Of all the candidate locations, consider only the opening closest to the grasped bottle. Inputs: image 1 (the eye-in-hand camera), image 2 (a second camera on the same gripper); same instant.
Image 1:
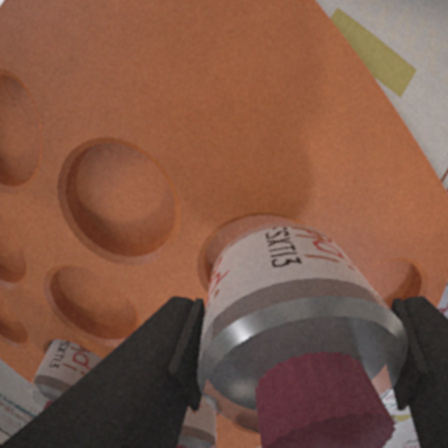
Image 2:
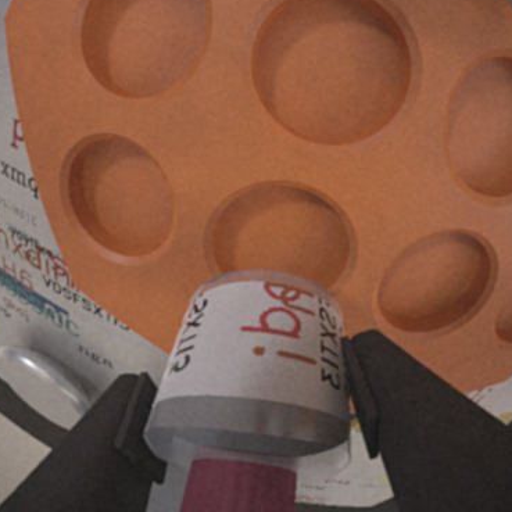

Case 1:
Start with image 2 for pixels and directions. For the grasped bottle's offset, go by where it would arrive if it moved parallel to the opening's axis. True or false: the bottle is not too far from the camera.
False
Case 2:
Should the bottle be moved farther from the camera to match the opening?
No
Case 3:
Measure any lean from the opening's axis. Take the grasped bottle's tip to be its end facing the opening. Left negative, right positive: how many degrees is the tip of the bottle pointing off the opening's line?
-3.2°
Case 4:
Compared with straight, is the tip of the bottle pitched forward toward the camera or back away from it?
The tip is pitched forward toward the camera.
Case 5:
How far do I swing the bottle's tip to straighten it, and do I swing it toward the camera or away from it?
7.8°, away from the camera
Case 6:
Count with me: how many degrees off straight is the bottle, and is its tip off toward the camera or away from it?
7.8 degrees, toward the camera.
